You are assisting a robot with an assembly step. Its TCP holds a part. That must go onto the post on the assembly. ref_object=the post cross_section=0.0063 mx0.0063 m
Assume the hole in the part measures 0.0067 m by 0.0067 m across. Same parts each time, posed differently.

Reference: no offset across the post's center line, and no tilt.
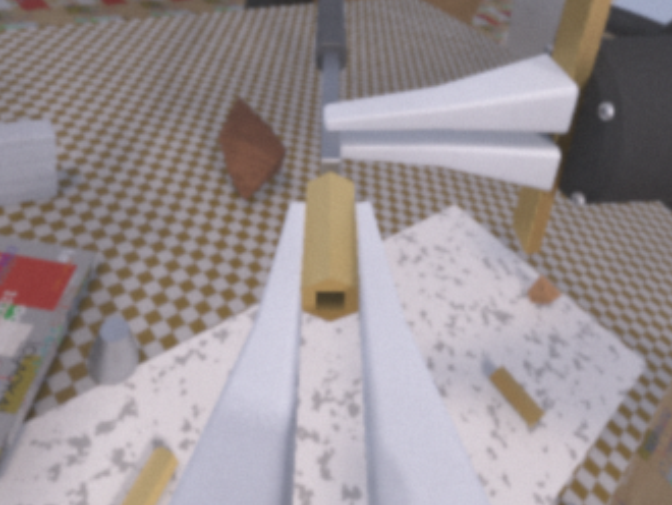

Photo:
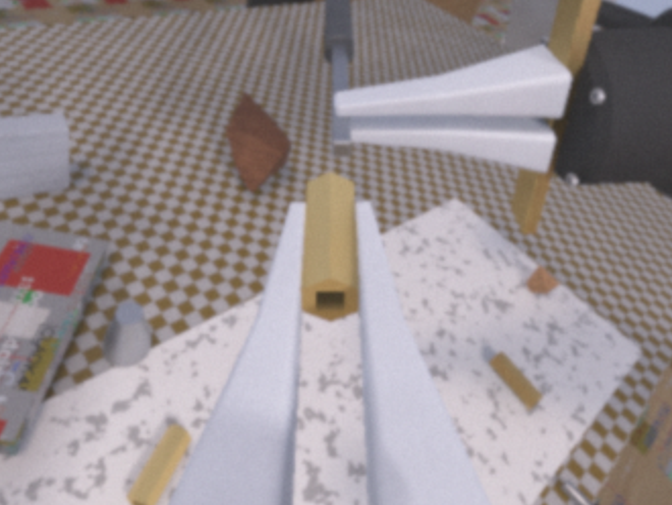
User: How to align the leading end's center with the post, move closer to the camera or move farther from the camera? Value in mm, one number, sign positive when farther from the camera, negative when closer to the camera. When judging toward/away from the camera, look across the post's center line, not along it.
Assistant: 2.5
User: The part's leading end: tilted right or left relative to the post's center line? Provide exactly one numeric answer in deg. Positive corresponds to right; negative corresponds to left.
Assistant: 0.0
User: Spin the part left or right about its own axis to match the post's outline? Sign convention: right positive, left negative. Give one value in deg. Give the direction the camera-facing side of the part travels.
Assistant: 0.0
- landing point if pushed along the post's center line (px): (330, 144)

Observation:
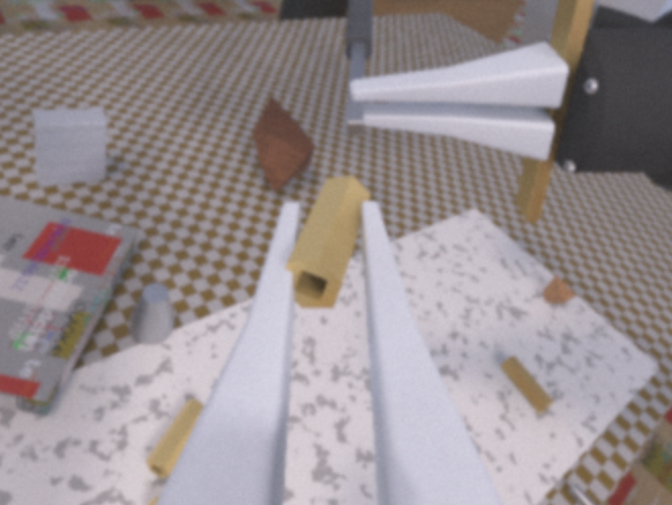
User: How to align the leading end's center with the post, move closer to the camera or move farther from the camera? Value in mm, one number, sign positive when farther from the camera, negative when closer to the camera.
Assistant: 3.5
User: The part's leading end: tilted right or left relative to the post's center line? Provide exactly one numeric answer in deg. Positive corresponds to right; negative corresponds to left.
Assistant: 9.7
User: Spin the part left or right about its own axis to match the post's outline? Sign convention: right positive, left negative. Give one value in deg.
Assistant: -14.7
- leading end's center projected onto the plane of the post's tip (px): (350, 120)

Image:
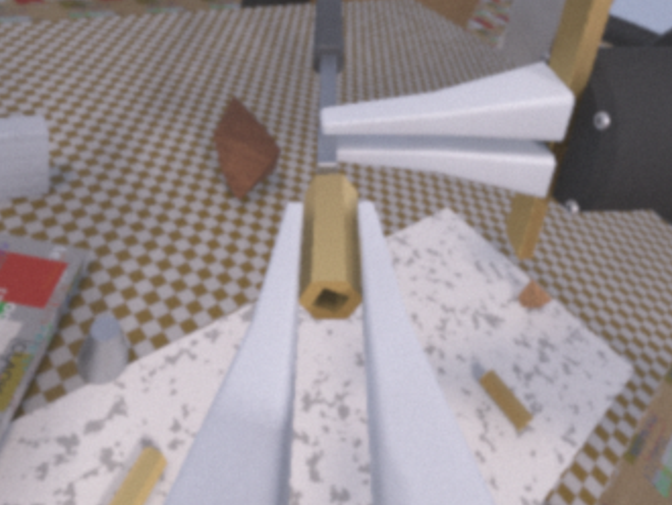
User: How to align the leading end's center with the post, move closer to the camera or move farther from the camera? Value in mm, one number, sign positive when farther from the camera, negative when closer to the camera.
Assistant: 1.1
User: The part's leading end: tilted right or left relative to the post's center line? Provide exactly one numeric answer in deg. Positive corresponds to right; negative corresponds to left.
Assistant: 0.0
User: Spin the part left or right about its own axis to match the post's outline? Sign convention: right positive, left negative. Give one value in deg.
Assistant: -25.9
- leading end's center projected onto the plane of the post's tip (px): (330, 169)

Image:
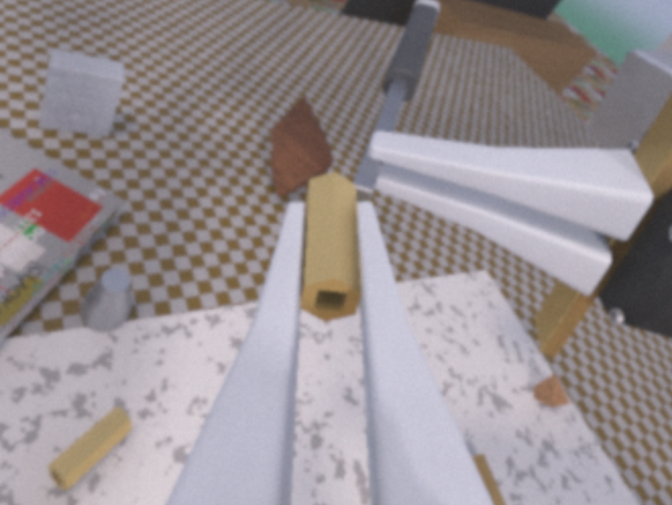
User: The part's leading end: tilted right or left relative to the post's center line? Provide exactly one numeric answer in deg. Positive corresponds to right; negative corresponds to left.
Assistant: -15.0
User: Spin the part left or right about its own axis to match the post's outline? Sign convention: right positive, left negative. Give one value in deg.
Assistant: 1.0
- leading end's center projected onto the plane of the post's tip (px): (332, 188)

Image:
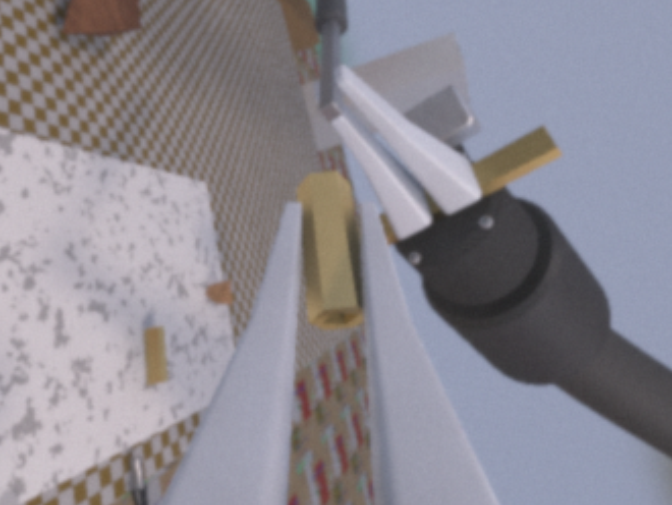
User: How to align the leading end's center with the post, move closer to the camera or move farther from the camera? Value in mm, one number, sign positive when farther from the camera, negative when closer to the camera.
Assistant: -1.8
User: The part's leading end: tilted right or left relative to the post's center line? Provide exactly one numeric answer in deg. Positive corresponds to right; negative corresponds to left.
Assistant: -7.1
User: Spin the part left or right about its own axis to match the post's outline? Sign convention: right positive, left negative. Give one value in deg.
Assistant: 24.2
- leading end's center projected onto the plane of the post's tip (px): (324, 117)

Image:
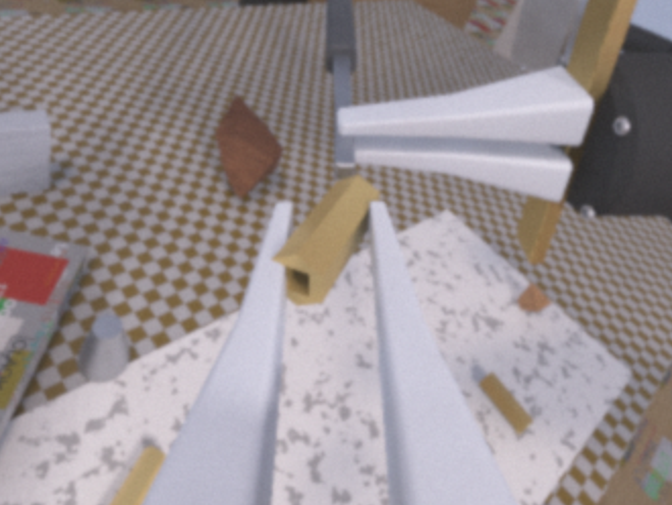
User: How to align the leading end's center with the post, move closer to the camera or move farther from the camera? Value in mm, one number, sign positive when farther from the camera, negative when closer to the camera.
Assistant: -0.6
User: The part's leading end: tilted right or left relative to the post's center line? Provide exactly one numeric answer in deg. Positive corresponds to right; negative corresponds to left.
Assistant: 23.3
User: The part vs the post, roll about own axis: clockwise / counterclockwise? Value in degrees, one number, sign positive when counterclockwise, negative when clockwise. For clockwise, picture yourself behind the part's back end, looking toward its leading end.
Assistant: 2.5
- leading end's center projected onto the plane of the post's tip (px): (356, 174)

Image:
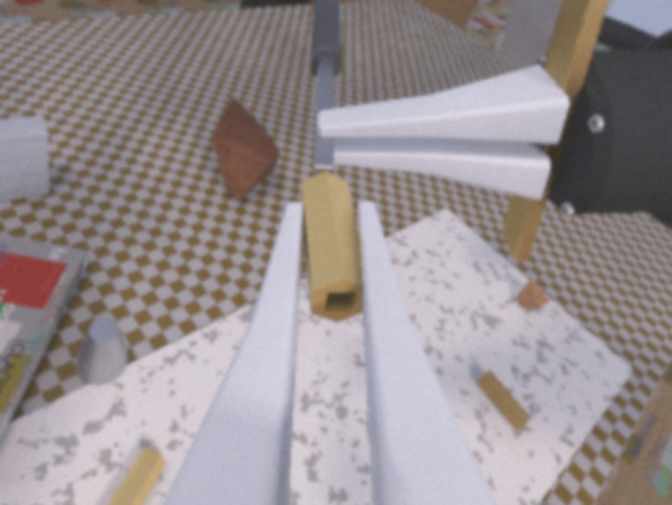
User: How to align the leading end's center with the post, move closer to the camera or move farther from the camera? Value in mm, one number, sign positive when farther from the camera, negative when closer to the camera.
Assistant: 2.5
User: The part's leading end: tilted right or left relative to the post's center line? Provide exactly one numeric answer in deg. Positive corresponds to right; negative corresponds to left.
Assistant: -6.6
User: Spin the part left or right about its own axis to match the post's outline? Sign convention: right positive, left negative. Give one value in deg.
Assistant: -4.8
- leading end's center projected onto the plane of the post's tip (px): (323, 168)
